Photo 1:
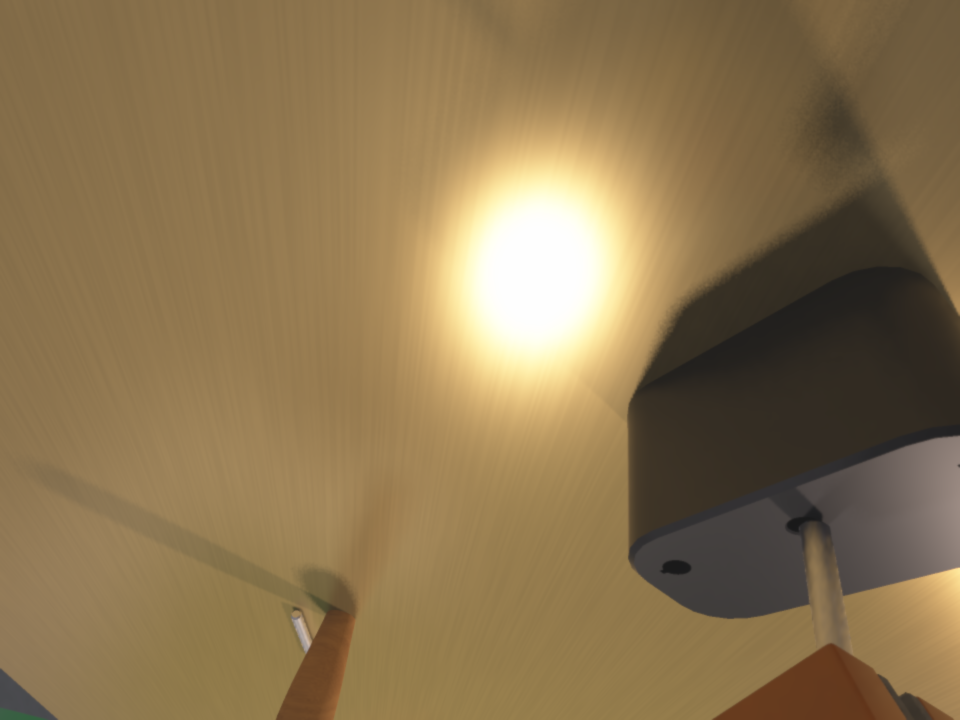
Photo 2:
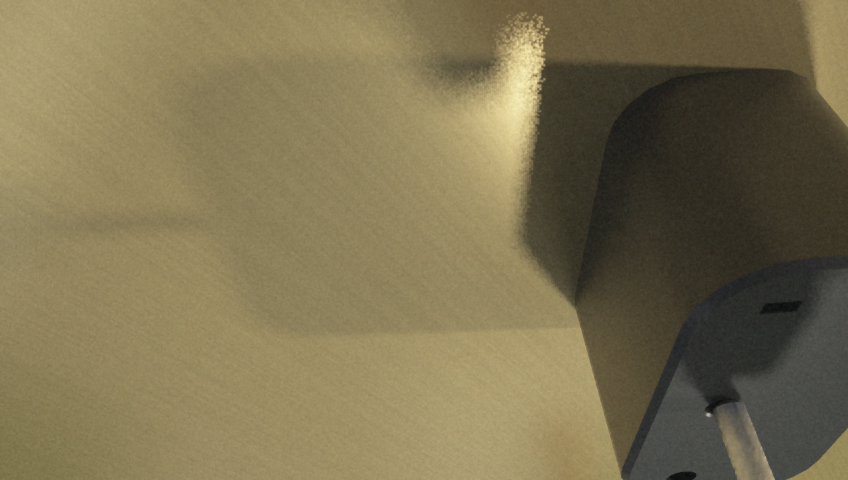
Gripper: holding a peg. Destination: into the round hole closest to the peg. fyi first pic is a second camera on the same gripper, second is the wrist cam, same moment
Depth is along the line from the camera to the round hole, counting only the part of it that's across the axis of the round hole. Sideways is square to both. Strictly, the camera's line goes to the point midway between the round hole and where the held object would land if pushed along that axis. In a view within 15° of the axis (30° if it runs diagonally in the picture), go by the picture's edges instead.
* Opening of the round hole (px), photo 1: (802, 526)
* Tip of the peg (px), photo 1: (814, 524)
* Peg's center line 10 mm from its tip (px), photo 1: (824, 586)
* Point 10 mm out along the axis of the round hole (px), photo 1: (817, 585)
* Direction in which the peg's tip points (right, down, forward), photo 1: [0.22, -0.72, 0.66]
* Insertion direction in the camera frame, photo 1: [0.17, -0.67, 0.72]
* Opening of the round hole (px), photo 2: (721, 408)
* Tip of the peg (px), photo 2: (726, 404)
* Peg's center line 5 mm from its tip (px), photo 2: (740, 438)
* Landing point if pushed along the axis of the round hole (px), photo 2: (726, 402)
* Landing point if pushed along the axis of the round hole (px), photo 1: (813, 523)
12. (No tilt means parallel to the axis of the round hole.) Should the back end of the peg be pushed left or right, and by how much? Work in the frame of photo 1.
Right, 5°
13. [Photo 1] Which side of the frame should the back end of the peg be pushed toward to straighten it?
Right
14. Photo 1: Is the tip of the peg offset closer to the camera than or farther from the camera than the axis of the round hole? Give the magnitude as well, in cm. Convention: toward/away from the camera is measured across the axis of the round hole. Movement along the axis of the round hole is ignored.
0.1 cm closer
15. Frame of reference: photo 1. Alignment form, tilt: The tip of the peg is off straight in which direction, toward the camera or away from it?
The tip is off straight by 3° toward the camera.
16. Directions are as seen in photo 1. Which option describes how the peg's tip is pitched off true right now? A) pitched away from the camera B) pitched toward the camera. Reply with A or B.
B
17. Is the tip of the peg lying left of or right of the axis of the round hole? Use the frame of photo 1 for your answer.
Right
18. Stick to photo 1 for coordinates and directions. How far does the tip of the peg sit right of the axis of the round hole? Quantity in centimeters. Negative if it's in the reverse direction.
+0.2
